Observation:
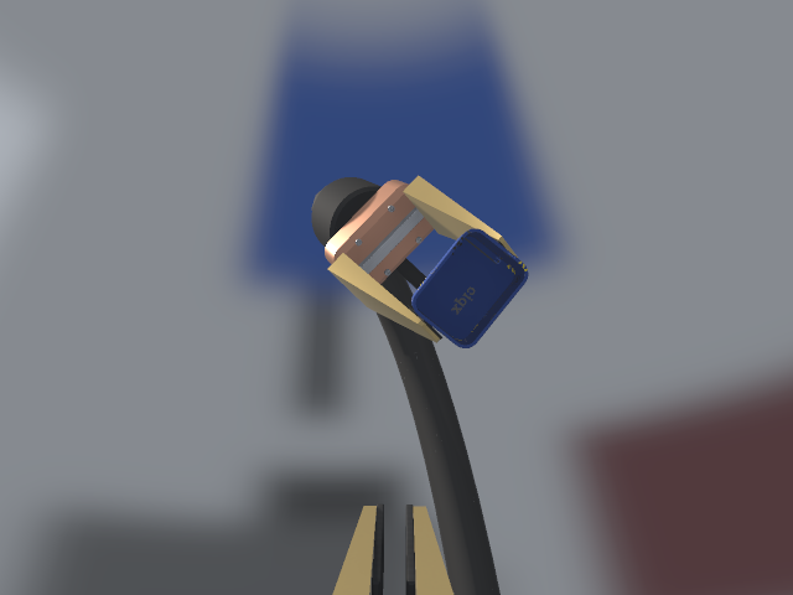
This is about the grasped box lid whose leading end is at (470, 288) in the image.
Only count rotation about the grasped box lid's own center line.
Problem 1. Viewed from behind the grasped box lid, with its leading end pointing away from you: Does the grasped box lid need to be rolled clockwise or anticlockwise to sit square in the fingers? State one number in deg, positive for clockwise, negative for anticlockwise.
-6
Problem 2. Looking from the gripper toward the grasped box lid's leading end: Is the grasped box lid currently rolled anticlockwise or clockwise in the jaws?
Clockwise
